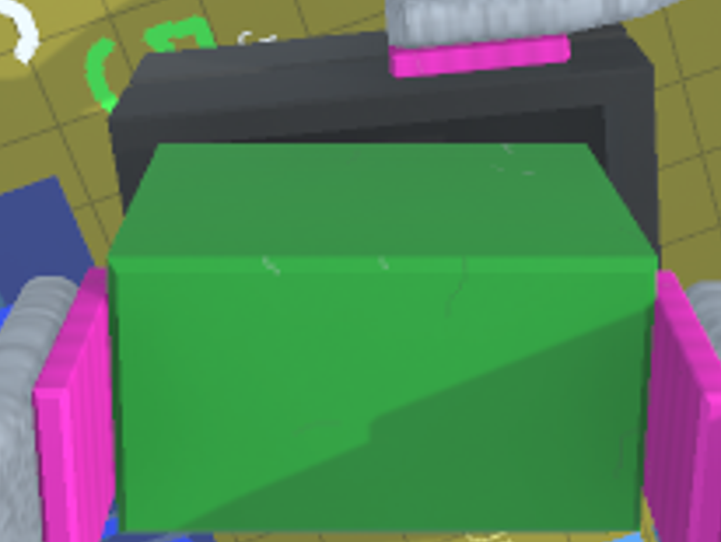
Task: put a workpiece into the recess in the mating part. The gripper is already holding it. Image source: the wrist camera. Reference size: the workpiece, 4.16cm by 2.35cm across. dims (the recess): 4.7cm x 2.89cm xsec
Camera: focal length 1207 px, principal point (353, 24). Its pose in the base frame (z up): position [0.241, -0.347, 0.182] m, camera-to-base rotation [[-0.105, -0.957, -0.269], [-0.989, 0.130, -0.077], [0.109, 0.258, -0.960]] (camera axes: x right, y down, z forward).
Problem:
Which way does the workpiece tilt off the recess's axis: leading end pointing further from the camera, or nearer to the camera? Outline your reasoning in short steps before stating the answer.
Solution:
If it were straight, the workpiece would be seen about 27° from end-on
It's seen about 23° from end-on
Its back end leans 27 - 23 = 4° nearer to the camera, so its leading end points further from the camera
So: Further

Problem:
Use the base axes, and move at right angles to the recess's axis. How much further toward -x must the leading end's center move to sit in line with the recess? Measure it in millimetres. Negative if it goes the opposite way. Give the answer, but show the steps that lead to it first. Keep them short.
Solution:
Move to the right ≈ 2.4 mm, along [-0.06, -0.99, 0.12]
Move further from the camera ≈ 1.4 mm, along [-1.00, 0.06, -0.01]
x: 2.4 × -0.06 + 1.4 × -1.0 = -1.5 mm
So: 1.5

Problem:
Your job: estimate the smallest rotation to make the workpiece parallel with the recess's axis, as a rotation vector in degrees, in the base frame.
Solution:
[-1, -3, 0]

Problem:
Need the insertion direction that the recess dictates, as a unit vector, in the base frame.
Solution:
[0.00, -0.12, -0.99]

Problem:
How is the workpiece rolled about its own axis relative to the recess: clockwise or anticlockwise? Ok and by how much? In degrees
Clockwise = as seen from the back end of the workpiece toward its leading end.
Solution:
6° clockwise

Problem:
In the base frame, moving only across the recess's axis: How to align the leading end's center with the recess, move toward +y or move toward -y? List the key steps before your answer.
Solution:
Move to the right ≈ 2.4 mm, along [-0.06, -0.99, 0.12]
Move further from the camera ≈ 1.4 mm, along [-1.00, 0.06, -0.01]
y: 2.4 × -0.99 + 1.4 × 0.06 = -2.3 mm
So: -y

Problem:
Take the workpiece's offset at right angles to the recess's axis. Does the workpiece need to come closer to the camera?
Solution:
No.

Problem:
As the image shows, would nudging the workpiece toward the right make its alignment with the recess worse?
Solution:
No

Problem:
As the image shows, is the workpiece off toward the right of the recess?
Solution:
No

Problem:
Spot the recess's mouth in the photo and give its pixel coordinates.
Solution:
(395, 258)

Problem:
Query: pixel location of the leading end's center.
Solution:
(371, 251)

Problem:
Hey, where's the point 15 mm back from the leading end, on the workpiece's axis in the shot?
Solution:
(376, 319)

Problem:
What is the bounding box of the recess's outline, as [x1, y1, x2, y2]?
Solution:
[145, 103, 633, 402]

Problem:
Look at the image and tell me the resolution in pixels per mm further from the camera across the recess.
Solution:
8.9

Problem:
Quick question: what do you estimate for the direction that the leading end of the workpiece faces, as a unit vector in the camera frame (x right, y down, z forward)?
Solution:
[-0.01, -0.22, 0.98]

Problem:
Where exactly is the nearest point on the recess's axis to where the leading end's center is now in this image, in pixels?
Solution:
(395, 263)

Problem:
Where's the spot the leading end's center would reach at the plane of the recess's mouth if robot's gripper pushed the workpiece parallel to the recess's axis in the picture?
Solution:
(371, 246)

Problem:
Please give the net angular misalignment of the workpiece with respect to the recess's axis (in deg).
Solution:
4
